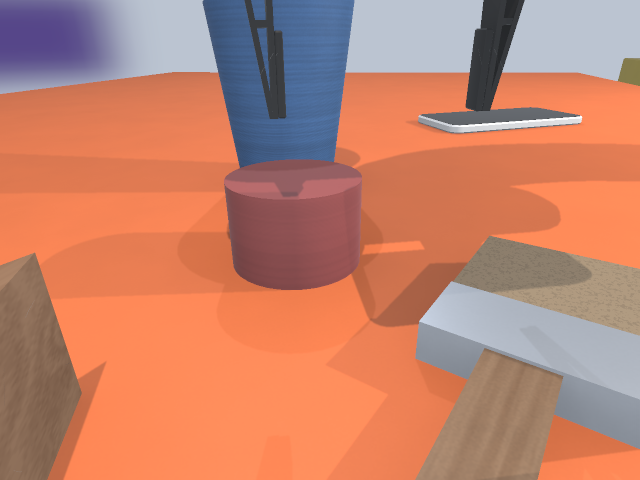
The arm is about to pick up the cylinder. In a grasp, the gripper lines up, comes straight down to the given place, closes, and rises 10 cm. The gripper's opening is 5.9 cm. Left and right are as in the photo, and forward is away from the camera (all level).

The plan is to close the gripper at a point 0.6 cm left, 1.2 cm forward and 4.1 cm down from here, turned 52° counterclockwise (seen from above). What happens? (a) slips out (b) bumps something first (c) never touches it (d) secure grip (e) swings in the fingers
a
